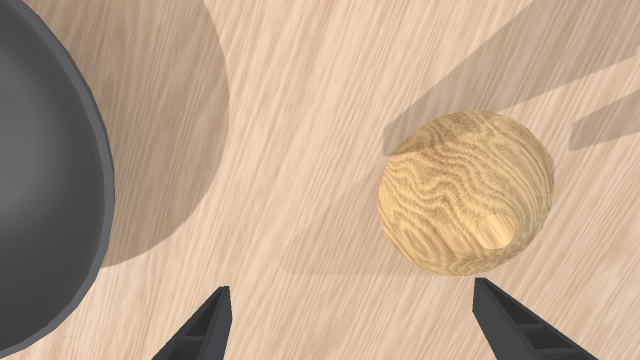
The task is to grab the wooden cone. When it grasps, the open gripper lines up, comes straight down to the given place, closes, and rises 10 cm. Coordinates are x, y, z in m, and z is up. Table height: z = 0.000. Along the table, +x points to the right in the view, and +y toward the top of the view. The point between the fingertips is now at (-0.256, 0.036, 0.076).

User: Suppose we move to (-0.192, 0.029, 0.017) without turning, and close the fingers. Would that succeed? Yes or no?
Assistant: No

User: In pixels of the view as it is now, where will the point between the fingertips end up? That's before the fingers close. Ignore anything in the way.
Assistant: (493, 235)

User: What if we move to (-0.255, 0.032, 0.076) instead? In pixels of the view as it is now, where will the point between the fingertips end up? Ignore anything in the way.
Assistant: (355, 309)

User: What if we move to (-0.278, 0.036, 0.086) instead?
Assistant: (274, 319)
